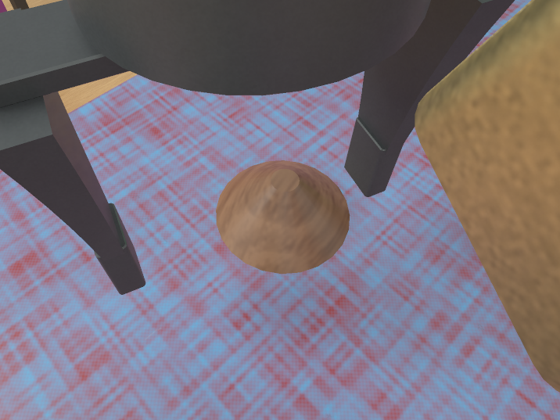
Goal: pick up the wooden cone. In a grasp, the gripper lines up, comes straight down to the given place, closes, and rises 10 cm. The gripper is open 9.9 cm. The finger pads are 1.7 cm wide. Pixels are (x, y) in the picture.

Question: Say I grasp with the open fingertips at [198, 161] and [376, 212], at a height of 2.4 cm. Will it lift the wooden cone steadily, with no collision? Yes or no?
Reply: No
